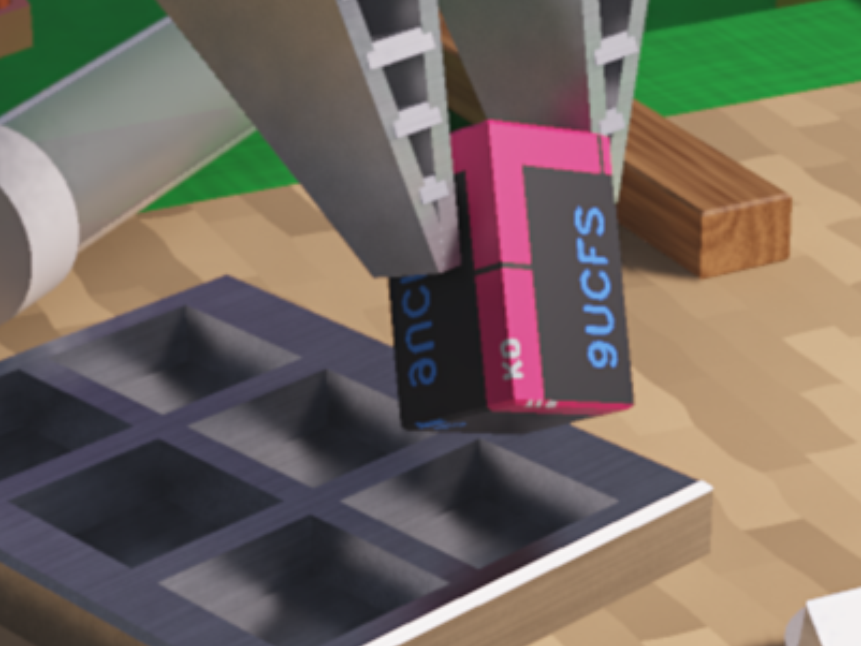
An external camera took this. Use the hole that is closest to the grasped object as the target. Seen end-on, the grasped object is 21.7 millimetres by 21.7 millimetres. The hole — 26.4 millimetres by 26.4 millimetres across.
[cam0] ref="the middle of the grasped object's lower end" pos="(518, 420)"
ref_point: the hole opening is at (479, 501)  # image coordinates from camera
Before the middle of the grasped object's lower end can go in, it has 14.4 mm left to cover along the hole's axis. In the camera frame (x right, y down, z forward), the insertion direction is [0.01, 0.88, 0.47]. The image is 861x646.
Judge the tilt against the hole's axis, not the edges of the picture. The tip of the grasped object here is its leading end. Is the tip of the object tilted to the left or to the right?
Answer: The tip is tilted to the right.
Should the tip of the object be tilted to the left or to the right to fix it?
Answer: The tip should be tilted to the left.
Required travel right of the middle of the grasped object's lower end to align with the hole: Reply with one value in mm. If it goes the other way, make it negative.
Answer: -5
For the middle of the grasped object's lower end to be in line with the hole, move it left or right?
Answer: left
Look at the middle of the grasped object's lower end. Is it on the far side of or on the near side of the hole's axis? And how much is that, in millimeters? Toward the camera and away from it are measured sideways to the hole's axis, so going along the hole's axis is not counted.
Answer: near side, 5 mm
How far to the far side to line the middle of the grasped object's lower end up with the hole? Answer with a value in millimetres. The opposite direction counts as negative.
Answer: 5
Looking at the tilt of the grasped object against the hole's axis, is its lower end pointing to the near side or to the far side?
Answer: near side
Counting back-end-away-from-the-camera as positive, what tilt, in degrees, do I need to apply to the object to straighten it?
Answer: -34.4 degrees
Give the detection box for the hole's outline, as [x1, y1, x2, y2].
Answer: [339, 438, 619, 569]
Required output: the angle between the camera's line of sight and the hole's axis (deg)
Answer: 62.1 deg
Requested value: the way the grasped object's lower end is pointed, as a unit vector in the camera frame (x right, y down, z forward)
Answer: [0.09, 0.99, -0.11]
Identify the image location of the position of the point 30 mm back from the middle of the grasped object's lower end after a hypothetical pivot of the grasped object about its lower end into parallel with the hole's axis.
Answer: (518, 207)
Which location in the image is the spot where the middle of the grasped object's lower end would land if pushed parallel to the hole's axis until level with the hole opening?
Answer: (517, 517)
